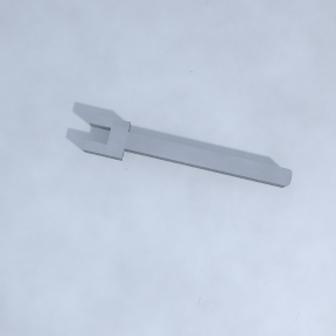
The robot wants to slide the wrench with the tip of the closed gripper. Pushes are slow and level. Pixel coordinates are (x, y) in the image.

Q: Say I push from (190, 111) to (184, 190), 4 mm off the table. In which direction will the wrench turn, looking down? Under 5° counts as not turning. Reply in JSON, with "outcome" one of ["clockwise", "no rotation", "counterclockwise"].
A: {"outcome": "clockwise"}
